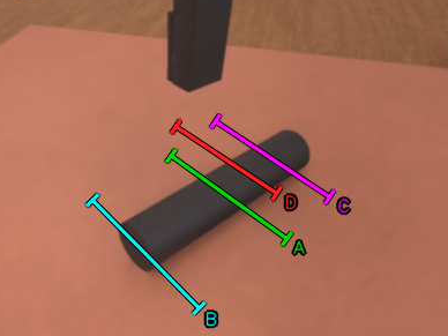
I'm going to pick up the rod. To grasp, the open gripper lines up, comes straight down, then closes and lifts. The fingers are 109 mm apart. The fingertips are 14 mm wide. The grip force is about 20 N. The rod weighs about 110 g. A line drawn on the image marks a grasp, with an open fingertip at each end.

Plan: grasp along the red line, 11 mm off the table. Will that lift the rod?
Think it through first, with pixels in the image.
Open fingertips: (175, 126) and (276, 193)
Way in: clear.
The fingers overlap it by 22 mm from their tips.
Width at the pads: 34 mm
Once gripped, the pads press on it about 5° from head-on.
Weight: about 110 g
Center of mass: (223, 192), 33 mm horizontally from the middle of where it's gripped
The pads can hold that.
Answer: Yes
